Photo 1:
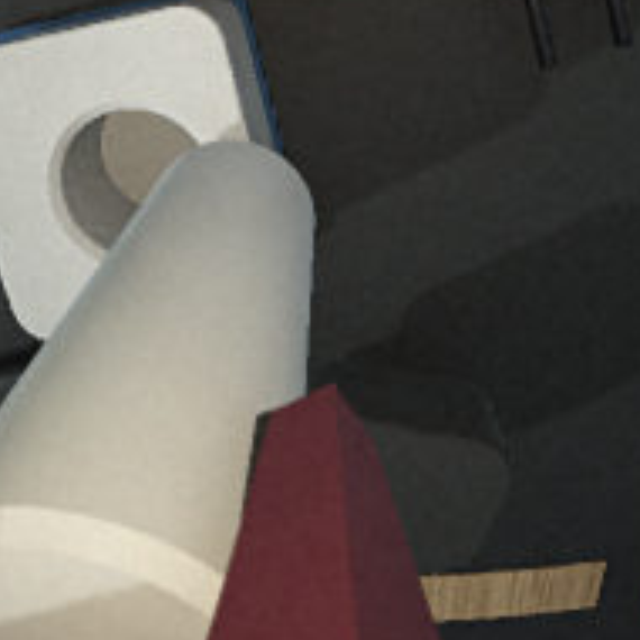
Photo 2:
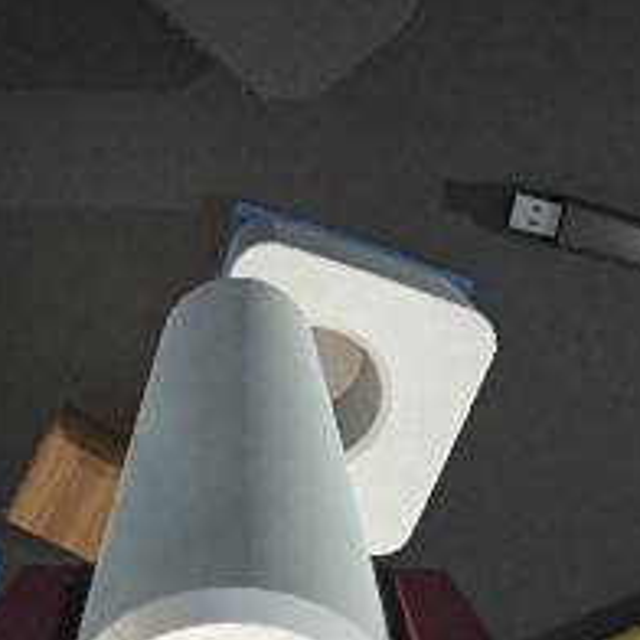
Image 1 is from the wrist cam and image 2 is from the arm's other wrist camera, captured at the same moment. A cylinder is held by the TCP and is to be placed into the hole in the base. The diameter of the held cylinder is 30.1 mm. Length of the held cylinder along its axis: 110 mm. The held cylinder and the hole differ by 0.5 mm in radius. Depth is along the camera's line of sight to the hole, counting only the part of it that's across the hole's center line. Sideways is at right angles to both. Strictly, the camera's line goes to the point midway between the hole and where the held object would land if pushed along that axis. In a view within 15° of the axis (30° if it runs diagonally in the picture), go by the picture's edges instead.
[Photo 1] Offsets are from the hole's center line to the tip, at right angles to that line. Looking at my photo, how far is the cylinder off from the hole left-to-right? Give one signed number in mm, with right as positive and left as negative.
+18.7 mm

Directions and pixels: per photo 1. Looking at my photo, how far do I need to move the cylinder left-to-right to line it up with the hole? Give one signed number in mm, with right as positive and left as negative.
-18.7 mm

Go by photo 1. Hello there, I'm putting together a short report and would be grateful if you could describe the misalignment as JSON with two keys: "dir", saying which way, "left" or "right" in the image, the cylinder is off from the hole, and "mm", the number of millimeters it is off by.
{"dir": "right", "mm": 18.7}
